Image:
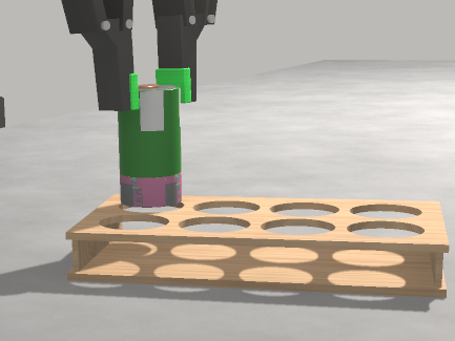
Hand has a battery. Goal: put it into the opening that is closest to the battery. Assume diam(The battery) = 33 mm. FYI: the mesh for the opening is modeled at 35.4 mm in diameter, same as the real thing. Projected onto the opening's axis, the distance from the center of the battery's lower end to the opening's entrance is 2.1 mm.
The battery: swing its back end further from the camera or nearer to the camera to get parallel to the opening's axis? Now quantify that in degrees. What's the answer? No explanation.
0°

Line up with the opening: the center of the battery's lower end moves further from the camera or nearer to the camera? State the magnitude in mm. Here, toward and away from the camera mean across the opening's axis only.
Hard to tell from this view: probably between 3.0 mm nearer and 9.0 mm further. I'd look again from closer, or from another side.

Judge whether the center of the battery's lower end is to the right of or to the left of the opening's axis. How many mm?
0.0 mm
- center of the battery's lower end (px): x=151, y=201
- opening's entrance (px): x=151, y=205
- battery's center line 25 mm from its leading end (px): x=150, y=155
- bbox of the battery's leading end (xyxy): [120, 195, 181, 208]
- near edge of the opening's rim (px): x=151, y=212
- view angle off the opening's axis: 78°
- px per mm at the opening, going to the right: 1.9
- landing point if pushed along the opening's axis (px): x=151, y=205
